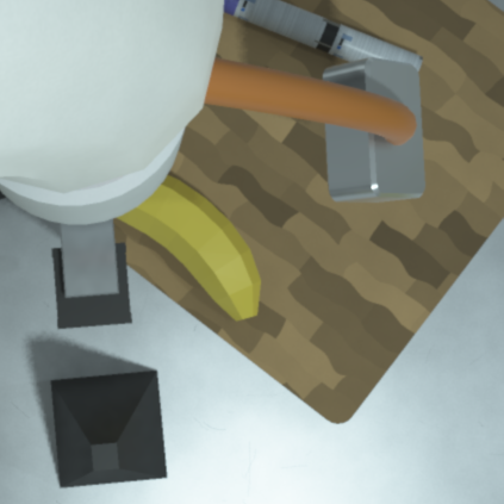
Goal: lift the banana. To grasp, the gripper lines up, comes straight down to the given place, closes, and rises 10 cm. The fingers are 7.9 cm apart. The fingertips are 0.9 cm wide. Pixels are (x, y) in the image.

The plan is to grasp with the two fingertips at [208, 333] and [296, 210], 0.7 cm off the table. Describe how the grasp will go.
It's held firmly, and lifts cleanly.
